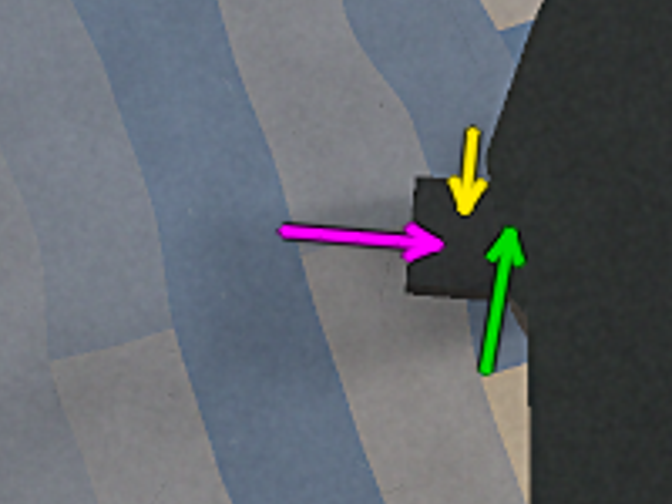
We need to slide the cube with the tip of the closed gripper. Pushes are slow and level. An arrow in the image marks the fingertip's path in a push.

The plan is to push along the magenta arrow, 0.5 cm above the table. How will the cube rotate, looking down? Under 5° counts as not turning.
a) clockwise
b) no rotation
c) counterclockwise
b
